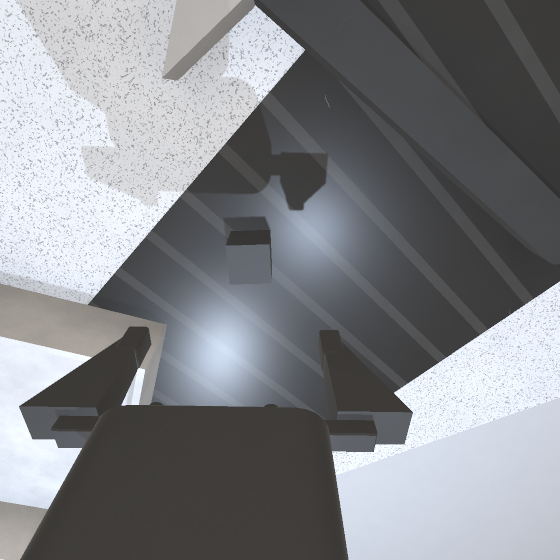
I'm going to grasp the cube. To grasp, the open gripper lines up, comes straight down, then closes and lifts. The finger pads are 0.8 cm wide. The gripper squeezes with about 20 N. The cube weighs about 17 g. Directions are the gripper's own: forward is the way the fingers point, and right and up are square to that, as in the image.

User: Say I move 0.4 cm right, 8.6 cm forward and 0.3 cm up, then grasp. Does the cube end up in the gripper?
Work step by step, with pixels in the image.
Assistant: Open fingertips: [197, 255] and [311, 257]
Their height above the table: 1.4 cm
Way in: clear.
The fingers overlap it by 1.3 cm from their tips.
Width at the pads: 2.7 cm
Once gripped, the pads press on it head-on.
Weight: about 17 g
Center of mass: [250, 256], 0.1 cm horizontally from the middle of where it's gripped
The pads can hold that.
Answer: Yes.

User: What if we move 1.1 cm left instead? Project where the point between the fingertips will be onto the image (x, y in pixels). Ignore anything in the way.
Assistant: [209, 337]

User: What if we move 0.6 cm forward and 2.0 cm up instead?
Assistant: [234, 292]

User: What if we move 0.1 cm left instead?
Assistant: [232, 337]

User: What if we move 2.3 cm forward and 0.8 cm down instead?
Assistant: [240, 323]
